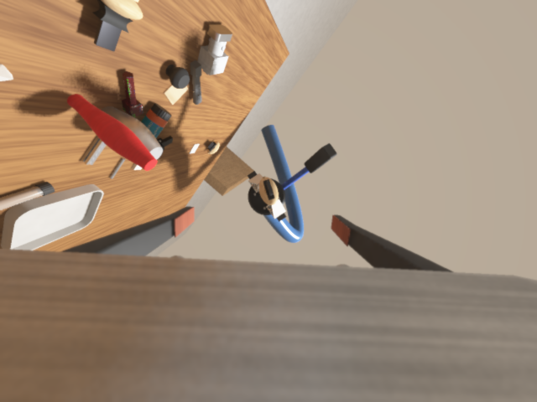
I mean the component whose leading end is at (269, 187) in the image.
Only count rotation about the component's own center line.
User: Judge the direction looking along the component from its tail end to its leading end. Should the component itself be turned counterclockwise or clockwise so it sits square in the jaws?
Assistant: Clockwise
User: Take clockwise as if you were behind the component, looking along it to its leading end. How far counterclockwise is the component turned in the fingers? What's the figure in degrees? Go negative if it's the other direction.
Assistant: 17.3
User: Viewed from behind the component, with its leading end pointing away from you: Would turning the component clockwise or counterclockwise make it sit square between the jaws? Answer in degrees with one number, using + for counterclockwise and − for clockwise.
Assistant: -17.3
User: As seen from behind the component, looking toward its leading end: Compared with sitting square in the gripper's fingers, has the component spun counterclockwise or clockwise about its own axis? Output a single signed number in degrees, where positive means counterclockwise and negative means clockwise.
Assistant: 17.3
